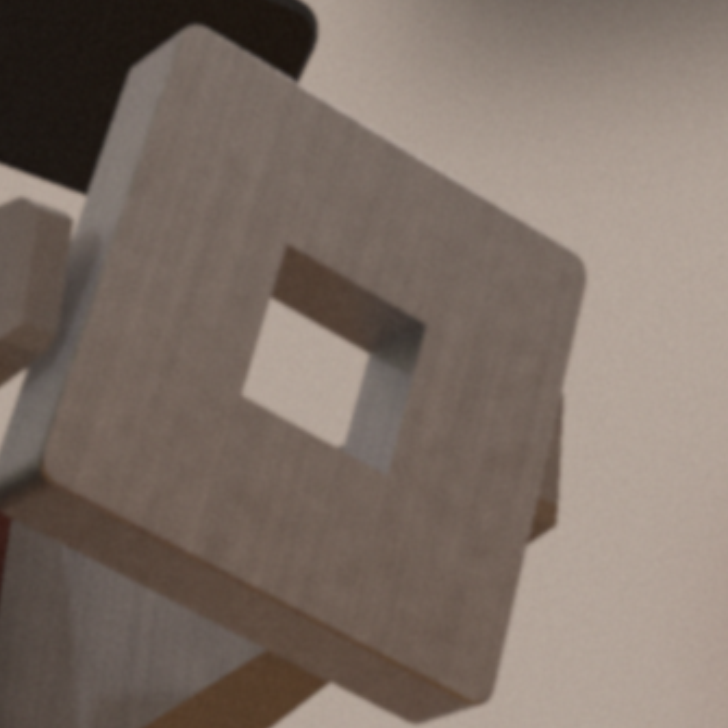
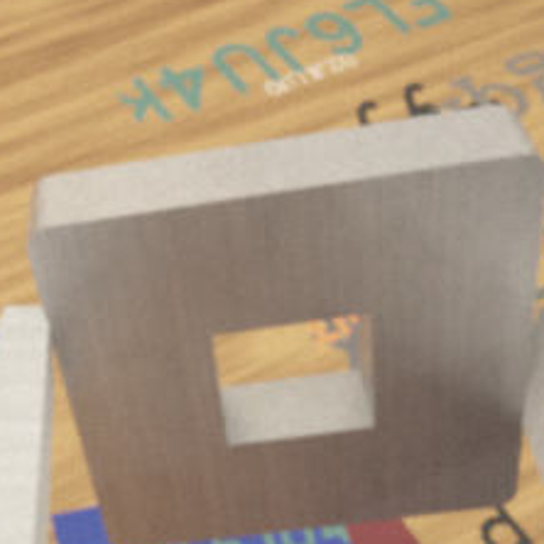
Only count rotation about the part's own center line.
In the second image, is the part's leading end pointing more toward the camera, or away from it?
away

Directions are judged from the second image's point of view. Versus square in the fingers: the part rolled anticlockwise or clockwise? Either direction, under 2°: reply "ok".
anticlockwise

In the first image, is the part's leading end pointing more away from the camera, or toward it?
toward
